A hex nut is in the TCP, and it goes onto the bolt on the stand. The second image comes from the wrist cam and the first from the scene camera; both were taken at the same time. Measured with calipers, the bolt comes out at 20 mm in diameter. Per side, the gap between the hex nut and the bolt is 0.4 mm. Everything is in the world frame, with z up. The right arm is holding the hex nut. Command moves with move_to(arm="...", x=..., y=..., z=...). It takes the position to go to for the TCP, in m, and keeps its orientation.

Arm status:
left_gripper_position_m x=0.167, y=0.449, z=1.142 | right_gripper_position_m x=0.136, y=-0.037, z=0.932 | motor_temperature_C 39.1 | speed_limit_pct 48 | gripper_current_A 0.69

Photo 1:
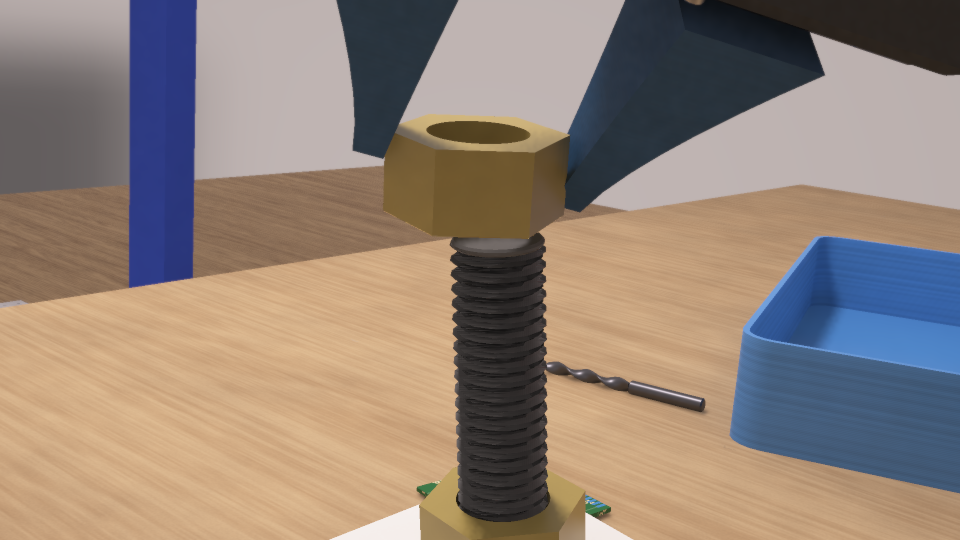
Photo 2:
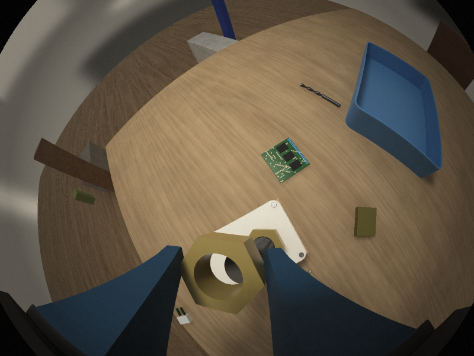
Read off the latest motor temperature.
39.1 C
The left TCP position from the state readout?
x=0.167, y=0.449, z=1.142
